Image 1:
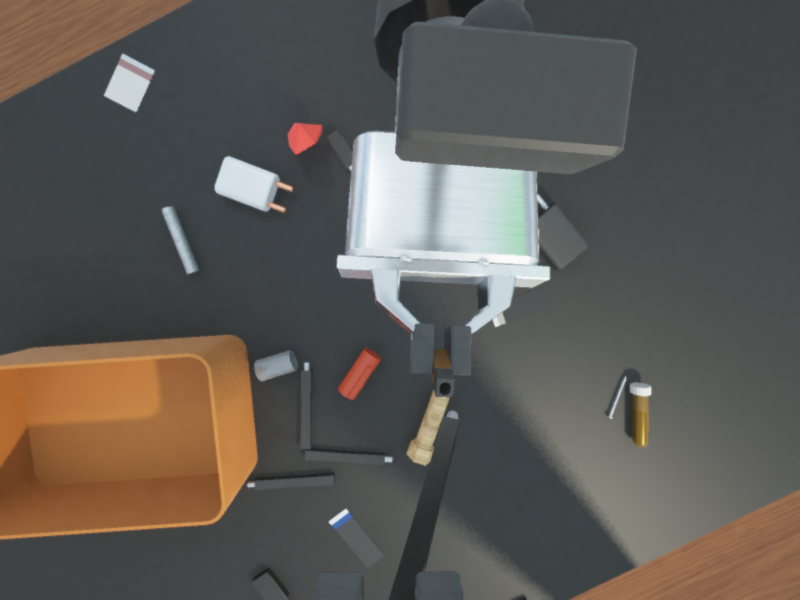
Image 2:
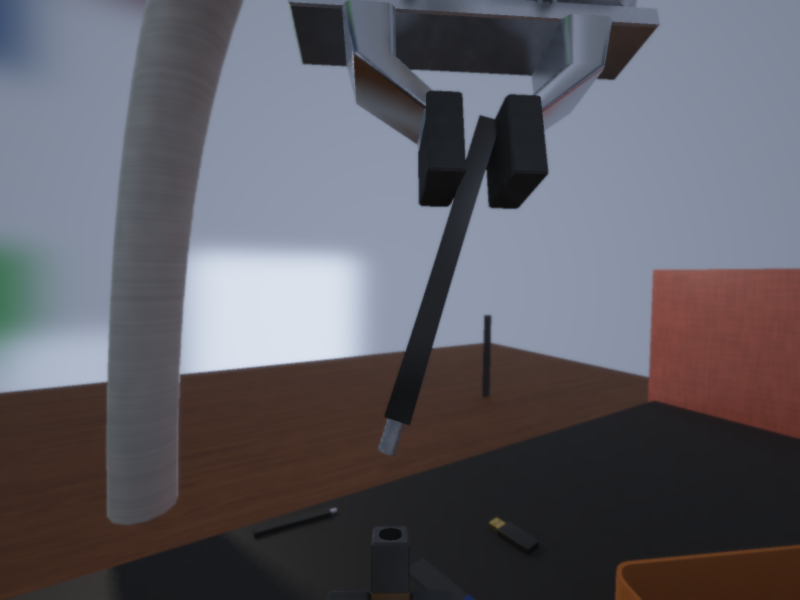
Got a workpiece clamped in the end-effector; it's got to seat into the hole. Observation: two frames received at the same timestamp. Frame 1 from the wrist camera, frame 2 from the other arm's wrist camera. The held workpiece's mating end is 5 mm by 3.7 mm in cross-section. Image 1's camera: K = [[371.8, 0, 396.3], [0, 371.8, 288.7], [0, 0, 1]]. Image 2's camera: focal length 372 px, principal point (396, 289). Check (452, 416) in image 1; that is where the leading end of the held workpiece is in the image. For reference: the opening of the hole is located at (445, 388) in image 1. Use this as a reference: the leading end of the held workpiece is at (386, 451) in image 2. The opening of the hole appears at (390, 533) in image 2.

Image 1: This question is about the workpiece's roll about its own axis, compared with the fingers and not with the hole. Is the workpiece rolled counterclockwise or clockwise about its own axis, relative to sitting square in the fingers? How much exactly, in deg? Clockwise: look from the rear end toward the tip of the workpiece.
clockwise, 4°
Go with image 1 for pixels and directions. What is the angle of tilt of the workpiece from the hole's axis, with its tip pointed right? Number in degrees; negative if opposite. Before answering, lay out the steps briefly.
Tip at (452, 416)
50 mm back along its center line: (417, 551)
If it were straight, that would be at (487, 563)
The difference has a component of 65.9 px left
At about 4.41 px/mm, that's 65.9 / 4.41 = 14.9 mm
Its rear end leans asin(14.9 / 50) = 17° that way, so its tip points right
Final answer: 17
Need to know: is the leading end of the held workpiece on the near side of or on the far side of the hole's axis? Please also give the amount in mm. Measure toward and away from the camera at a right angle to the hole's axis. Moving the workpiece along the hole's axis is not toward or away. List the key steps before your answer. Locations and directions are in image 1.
Image 1: tip at (452, 416), hole at (445, 388)
Image 2: tip at (386, 451), hole at (390, 533)
Let g be the gap along the axis, d the offset away from image 1's camera, and s the offset to the right in image 1
s ≈ 0.4 mm
In image 1 it looks 9.7 mm out along the axis: 0.58 g + 0.82 d = 9.7
In image 2 it looks 14.1 mm out along the axis: 0.94 g + 0.33 d - 0.1 s = 14.1
Solving: g = 14.5 mm, d = 1.6 mm
Final answer: far side, 1.6 mm
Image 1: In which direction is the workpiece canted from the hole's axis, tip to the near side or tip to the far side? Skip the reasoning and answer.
far side
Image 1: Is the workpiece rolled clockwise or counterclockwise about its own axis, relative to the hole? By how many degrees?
clockwise, 1°
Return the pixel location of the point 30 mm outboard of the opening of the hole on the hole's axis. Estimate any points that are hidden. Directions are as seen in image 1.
(458, 445)
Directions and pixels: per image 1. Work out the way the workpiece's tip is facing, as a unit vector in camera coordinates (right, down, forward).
[0.30, -0.31, 0.90]
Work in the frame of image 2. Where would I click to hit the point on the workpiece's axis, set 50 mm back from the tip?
(453, 236)
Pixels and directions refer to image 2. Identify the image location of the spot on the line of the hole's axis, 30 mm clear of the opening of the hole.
(390, 375)
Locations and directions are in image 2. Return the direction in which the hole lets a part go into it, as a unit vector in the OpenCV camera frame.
[0.00, 0.97, -0.23]
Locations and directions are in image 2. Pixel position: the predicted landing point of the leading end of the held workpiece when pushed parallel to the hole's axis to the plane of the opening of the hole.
(386, 531)
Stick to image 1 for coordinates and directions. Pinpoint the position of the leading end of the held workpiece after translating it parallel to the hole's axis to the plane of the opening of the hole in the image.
(446, 391)
